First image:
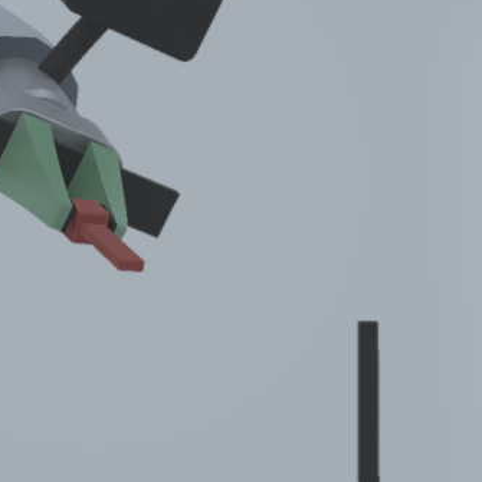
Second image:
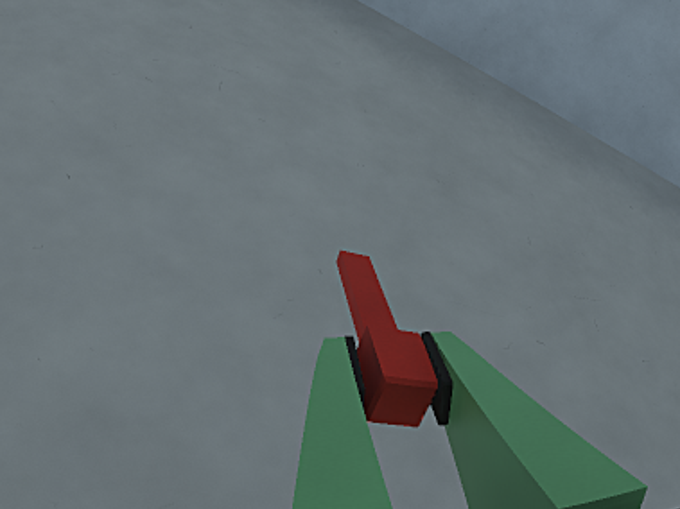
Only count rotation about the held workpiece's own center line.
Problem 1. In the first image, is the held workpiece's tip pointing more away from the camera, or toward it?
Toward
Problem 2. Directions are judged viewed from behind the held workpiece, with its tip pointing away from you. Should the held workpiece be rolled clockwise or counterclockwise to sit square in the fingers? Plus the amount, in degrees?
17° counterclockwise
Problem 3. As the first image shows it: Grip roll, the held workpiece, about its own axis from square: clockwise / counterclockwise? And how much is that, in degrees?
17° counterclockwise
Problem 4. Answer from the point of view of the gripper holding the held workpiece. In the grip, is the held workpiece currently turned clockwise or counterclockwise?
Clockwise
